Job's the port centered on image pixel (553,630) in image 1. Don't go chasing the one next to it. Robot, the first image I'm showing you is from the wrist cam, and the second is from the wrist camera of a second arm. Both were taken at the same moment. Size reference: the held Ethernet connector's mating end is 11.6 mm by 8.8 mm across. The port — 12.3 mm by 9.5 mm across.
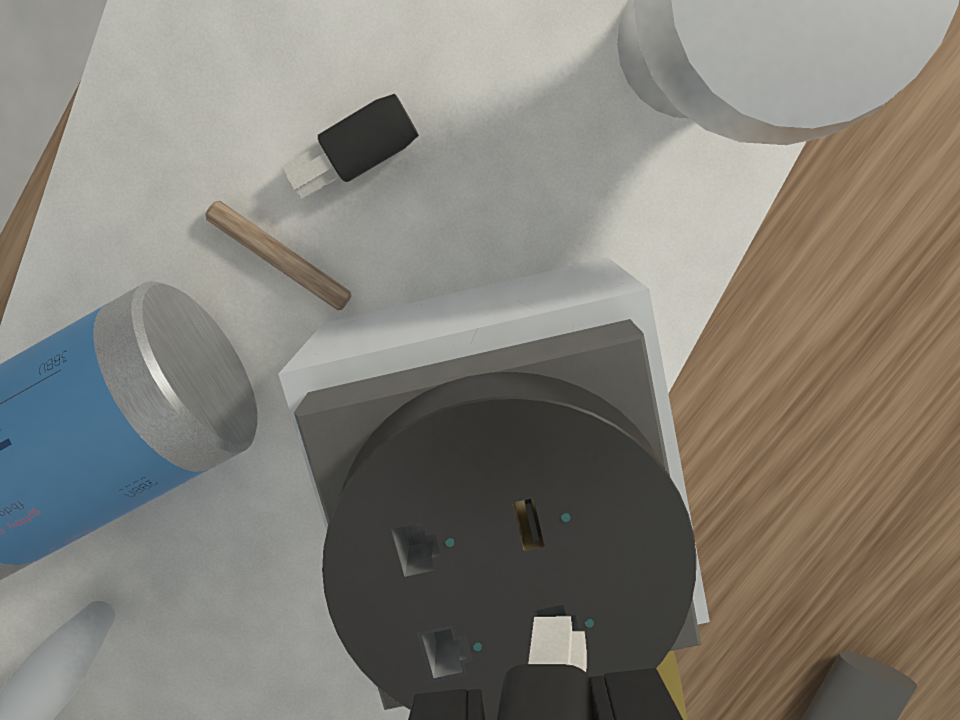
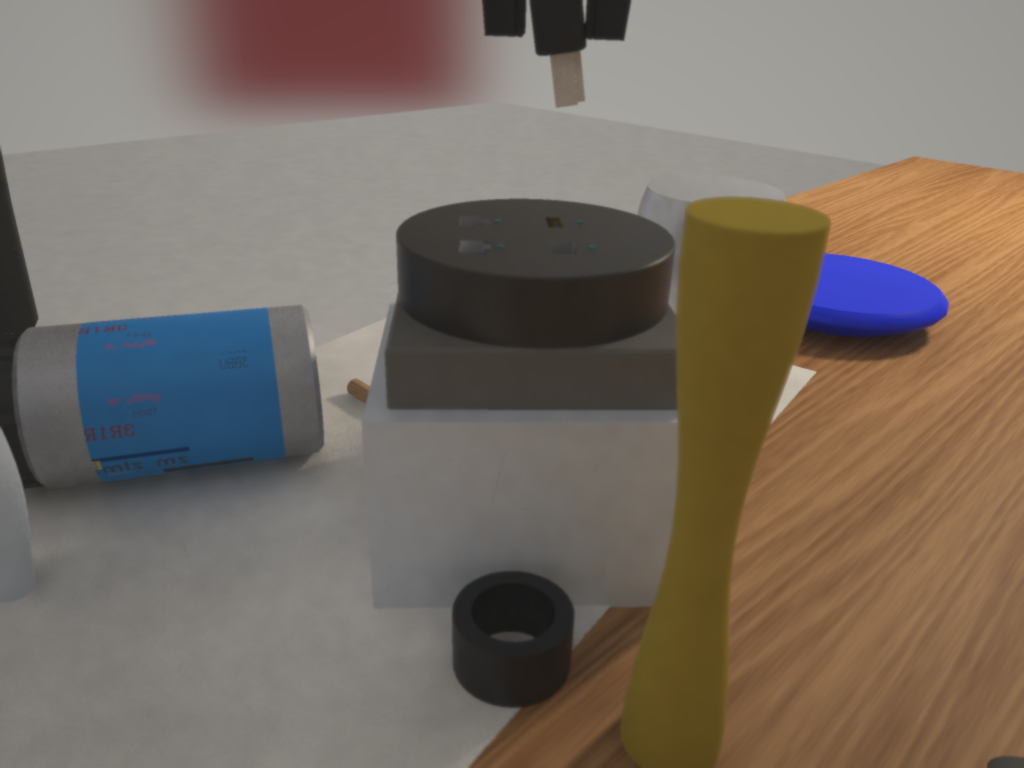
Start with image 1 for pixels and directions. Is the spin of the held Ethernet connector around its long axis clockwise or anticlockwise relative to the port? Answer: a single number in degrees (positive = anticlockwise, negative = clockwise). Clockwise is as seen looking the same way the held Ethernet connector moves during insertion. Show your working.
Across its tip, its midline runs from (531, 642) to (579, 641)
Matched to the port, that would run from (532, 644) to (579, 639)
So it's rolled about 6° clockwise
Final answer: -6
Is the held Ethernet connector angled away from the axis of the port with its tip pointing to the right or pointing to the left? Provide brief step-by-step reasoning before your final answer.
Tip at (555, 641)
10 mm back along its center line: (552, 681)
If it were straight, that would be at (561, 676)
The difference has a component of 9.8 px to the left
At about 5.82 px/mm, that's 9.8 / 5.82 = 1.7 mm
Its back end leans asin(1.7 / 10) = 10° that way, so its tip points to the right
Final answer: right
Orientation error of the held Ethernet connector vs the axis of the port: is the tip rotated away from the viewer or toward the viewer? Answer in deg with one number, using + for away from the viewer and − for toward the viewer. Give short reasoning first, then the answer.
If it were straight, the held Ethernet connector would be seen about 34° from end-on
It's seen about 40° from end-on
Its back end leans 40 - 34 = 6° away from the viewer, so its tip points toward the viewer
Final answer: -6
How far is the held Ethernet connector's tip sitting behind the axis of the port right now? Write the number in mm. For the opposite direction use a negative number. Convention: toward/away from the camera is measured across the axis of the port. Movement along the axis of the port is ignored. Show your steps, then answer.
Image 1: tip at (555, 641), port at (553, 630)
Image 2: tip at (566, 101), port at (563, 247)
Let g be the gap along the axis, d the offset away from image 1's camera, and s the offset to the right in image 1
s ≈ 0.0 mm
In image 1 it looks 2.1 mm out along the axis: 0.55 g + 0.84 d = 2.1
In image 2 it looks 43.2 mm out along the axis: 0.96 g - 0.29 d + 0.02 s = 43.2
Solving: g = 38.2 mm, d = -22.5 mm
Final answer: -22.5
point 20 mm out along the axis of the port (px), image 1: (562, 684)
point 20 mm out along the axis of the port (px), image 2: (567, 179)
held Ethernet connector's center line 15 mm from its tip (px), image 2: (561, 49)
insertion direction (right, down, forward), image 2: [-0.03, 0.89, 0.45]
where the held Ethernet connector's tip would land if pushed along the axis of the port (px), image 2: (559, 226)
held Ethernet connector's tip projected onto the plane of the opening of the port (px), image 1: (539, 544)
